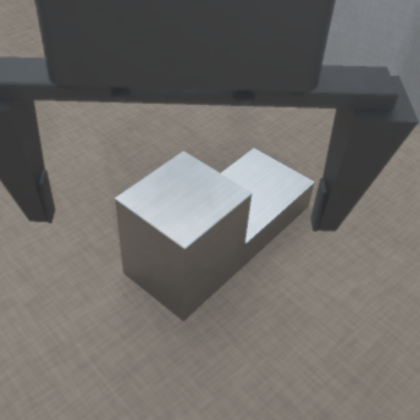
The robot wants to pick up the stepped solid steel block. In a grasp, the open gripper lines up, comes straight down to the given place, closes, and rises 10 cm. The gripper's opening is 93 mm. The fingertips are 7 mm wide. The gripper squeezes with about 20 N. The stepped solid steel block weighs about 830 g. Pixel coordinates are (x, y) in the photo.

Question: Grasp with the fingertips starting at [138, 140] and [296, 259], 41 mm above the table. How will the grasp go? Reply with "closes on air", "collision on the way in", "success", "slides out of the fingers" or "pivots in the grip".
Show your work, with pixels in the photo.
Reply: Way in: clear.
The fingers overlap it by 7 mm from their tips.
Width at the pads: 37 mm
Once gripped, the pads press on it about 5° from head-on.
Weight: about 830 g
Center of mass: [206, 224], 2 mm horizontally from the middle of where it's gripped
The pads can hold that.
Answer: success
